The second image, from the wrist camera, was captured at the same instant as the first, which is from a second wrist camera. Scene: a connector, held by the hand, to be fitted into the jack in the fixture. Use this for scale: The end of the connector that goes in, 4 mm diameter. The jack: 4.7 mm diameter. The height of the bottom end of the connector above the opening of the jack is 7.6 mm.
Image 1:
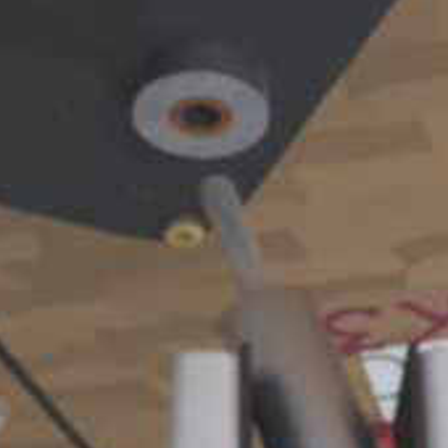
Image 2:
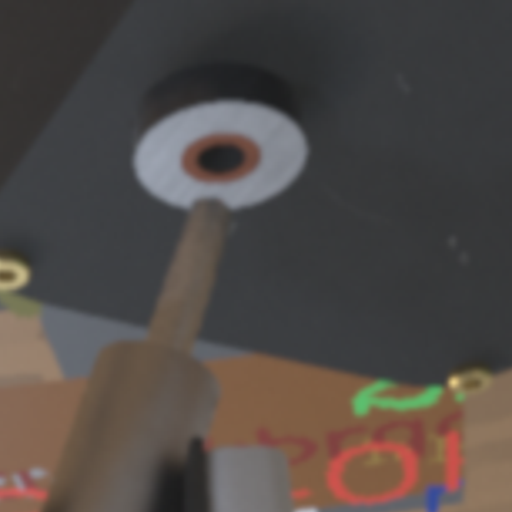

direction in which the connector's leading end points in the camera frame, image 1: [-0.33, -0.69, 0.64]
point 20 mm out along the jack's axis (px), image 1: (195, 263)
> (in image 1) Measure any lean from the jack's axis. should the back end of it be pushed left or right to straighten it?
left
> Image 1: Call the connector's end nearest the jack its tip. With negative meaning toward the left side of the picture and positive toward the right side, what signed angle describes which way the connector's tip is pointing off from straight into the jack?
-19°
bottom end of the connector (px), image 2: (213, 206)
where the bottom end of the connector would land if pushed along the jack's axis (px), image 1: (215, 131)
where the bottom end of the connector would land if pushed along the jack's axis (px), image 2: (207, 139)
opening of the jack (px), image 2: (221, 158)
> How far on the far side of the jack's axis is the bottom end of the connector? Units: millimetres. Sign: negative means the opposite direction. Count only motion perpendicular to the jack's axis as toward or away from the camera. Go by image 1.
2.7
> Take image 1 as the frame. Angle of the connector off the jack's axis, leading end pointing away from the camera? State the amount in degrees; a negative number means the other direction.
2
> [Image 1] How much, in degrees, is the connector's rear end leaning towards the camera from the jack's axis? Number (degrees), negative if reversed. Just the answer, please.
2
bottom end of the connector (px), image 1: (213, 184)
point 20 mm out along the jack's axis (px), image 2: (239, 344)
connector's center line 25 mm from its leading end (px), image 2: (133, 450)
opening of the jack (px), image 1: (200, 116)
